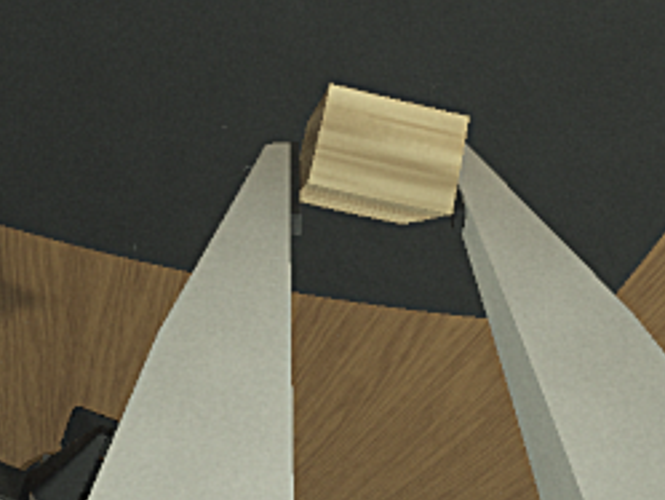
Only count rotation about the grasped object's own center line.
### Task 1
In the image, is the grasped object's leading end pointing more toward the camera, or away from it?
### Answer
away
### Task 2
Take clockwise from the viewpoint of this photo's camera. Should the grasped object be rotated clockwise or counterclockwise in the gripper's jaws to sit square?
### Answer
counterclockwise
